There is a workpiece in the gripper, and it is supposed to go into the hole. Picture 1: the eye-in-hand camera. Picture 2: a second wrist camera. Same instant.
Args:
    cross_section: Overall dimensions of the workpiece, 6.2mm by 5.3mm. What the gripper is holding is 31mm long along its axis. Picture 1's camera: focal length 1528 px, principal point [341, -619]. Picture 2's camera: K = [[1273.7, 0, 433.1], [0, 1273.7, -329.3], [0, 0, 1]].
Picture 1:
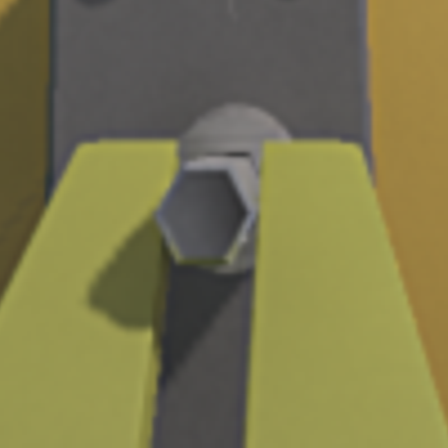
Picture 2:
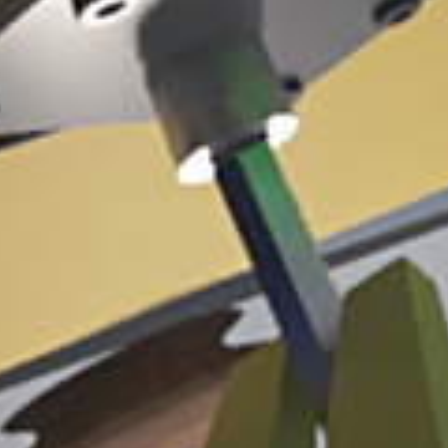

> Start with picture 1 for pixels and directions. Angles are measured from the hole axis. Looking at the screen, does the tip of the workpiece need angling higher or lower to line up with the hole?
Higher

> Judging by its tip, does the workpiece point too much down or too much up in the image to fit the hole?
down

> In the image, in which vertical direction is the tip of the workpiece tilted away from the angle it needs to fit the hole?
Down
